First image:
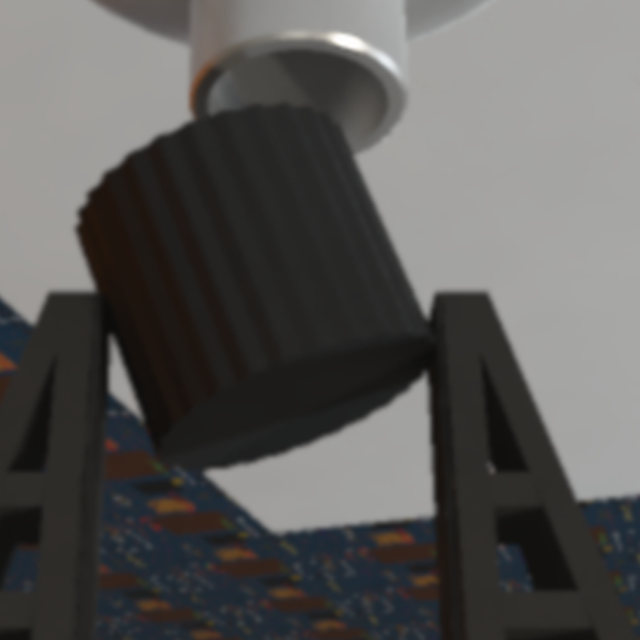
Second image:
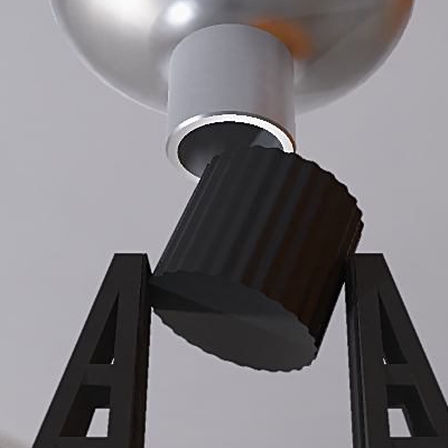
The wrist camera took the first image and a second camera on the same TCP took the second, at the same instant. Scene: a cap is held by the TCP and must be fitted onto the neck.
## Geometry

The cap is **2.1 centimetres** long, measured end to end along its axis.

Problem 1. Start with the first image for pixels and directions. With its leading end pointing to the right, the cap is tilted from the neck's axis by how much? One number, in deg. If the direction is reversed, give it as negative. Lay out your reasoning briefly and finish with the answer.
Leading end at [211, 191]
20 mm back along its center line: [293, 394]
If it were straight, that would be at [207, 402]
The difference has a component of 85.9 px to the right
At about 12.21 px/mm, that's 85.9 / 12.21 = 7.0 mm
Its rear end leans asin(7.0 / 20) = 20° that way, so its leading end points to the left
Answer: -20
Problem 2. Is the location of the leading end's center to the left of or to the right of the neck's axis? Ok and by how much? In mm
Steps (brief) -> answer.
Leading end at [211, 191], neck at [298, 106]
Gap along the axis ≈ 8.9 mm
Pushed straight on, it lands at [213, 106]
Its miss has a component of 84.8 px to the left
Scale that way ≈ 11.14 px/mm
Offset = 84.8 / 11.14 = 7.6 mm
Answer: left, 7.6 mm
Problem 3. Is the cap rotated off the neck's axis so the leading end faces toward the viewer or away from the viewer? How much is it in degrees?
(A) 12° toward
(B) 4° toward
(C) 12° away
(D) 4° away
B
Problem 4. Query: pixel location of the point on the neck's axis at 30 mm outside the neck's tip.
[301, 415]
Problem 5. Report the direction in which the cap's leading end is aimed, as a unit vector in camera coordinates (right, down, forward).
[-0.35, -0.89, 0.29]
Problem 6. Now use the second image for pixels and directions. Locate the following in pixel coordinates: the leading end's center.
[282, 205]
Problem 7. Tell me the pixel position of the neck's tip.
[230, 154]
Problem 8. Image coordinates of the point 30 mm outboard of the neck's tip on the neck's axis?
[228, 338]
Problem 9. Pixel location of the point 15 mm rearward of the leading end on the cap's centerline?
[246, 288]
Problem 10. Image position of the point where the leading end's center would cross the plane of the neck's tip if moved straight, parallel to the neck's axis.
[281, 155]
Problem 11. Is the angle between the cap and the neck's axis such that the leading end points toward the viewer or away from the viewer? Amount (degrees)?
away, 5°
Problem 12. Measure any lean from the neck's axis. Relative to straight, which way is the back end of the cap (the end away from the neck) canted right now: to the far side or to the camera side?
Camera side
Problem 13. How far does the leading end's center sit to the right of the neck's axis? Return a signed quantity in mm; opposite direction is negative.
7.6
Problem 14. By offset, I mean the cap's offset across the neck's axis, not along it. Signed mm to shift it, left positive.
7.6 mm
